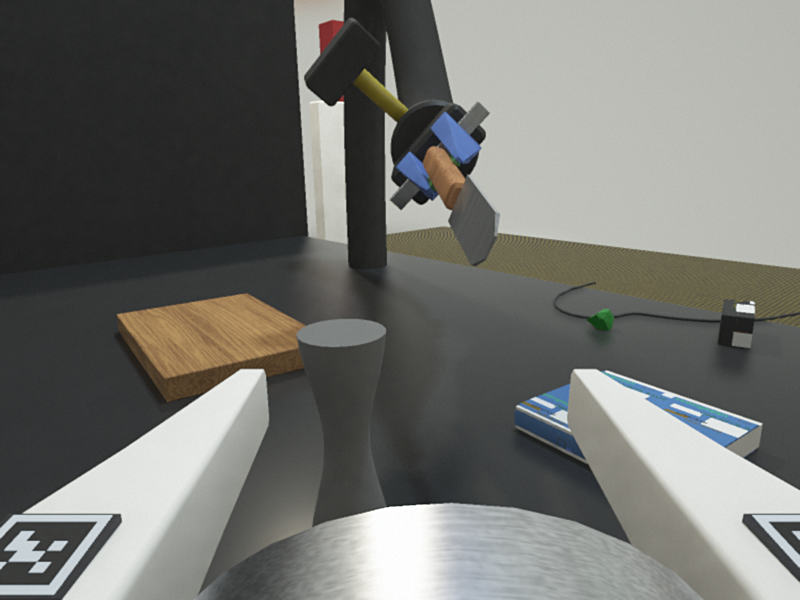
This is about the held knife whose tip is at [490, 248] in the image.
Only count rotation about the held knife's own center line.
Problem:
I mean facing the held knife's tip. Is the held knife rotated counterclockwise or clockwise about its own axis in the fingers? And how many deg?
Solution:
Counterclockwise, 23°
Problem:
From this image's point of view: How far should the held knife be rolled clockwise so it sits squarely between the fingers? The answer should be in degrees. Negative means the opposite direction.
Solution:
23
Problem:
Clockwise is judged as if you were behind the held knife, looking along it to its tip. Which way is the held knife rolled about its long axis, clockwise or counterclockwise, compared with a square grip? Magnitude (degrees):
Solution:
Clockwise, 23°
